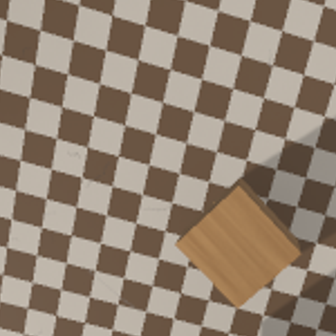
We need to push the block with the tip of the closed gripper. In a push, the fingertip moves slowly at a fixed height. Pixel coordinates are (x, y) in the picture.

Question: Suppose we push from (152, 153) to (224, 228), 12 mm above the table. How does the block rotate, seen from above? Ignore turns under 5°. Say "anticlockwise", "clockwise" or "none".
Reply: none
